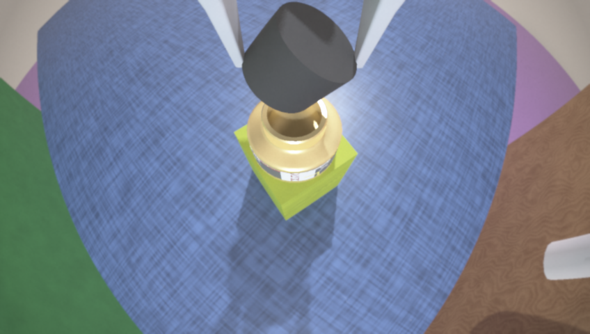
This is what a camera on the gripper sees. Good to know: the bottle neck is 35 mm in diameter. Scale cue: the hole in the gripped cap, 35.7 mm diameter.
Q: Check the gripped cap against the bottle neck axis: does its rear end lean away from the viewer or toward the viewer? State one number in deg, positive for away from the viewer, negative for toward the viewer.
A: -6
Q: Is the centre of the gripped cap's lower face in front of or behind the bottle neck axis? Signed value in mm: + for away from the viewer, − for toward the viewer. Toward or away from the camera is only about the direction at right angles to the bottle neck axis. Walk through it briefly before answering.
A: Leading end at x=281, y=75, bottle neck at x=294, y=112
Gap along the axis ≈ 19.3 mm
Pushed straight on, it lands at x=282, y=99
Its miss has a component of 14.3 px away from the viewer
Scale that way ≈ 1.54 px/mm
Offset = 14.3 / 1.54 = 9.3 mm
So: 9.3
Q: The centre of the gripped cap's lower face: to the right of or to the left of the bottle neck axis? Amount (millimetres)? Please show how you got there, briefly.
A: Leading end at x=281, y=75, bottle neck at x=294, y=112
Gap along the axis ≈ 19.3 mm
Pushed straight on, it lands at x=282, y=99
Its miss has a component of 11.0 px to the left
Scale that way ≈ 1.9 px/mm
Offset = 11.0 / 1.9 = 5.8 mm
So: 5.8 mm left
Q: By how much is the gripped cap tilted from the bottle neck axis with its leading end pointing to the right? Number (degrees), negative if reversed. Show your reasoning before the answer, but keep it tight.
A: Leading end at x=281, y=75
20 mm back along its center line: x=306, y=51
If it were straight, that would be at x=278, y=43
The difference has a component of 27.8 px to the right
At about 2.47 px/mm, that's 27.8 / 2.47 = 11.3 mm
Its rear end leans asin(11.3 / 20) = 34° that way, so its leading end points to the left
So: -34
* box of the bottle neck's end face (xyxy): [262, 87, 326, 141]
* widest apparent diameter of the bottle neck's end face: 64 px
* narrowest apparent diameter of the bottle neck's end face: 54 px
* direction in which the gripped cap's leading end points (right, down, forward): [-0.57, 0.22, 0.79]
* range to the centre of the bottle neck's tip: 12.3 cm
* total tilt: 35°
